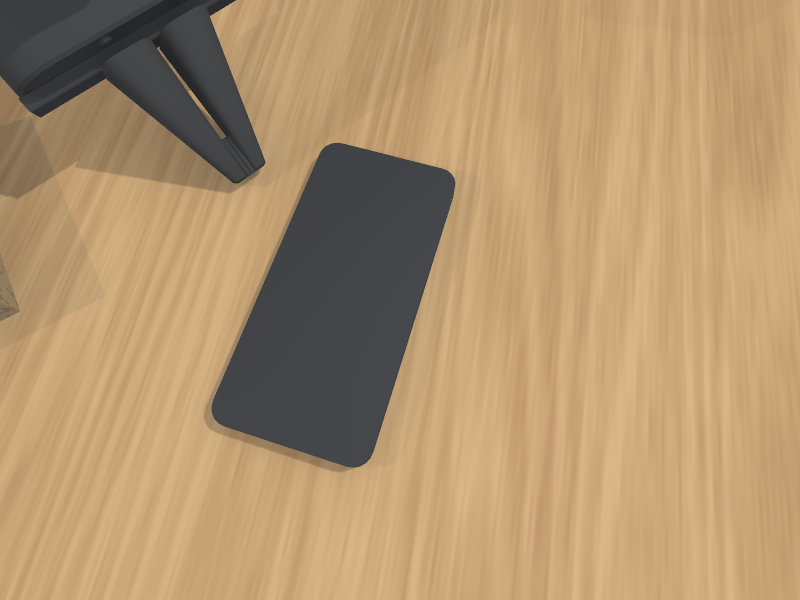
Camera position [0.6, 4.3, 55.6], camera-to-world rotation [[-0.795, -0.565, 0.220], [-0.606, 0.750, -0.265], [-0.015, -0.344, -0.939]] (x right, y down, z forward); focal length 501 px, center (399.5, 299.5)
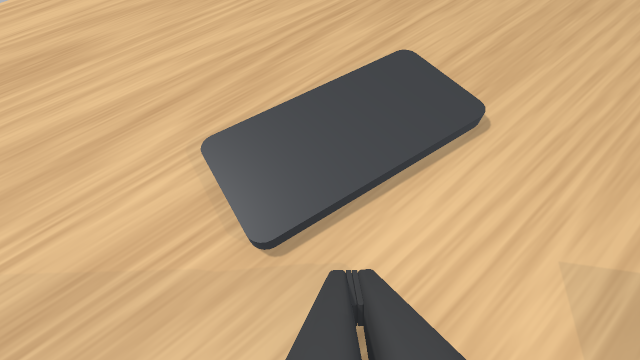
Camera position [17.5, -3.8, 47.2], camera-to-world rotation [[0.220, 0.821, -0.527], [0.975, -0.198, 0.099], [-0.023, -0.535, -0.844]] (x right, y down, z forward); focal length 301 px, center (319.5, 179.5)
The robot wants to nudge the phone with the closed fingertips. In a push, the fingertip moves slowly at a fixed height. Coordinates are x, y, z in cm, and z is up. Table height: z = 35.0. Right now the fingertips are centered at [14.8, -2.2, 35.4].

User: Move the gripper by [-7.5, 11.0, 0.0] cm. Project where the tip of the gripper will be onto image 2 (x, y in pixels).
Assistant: [506, 98]

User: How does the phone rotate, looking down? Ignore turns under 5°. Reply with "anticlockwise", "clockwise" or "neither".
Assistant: neither

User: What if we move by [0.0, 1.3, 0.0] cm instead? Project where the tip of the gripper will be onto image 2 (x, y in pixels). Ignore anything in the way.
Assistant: [382, 272]

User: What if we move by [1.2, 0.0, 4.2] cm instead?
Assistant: [376, 284]
